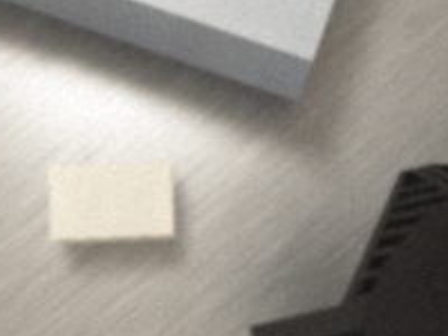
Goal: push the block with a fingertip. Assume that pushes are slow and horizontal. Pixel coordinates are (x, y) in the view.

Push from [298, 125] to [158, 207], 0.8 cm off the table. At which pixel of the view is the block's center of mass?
[115, 203]

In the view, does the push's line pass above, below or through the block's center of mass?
Below it

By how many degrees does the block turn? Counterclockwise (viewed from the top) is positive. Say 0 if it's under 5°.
-17
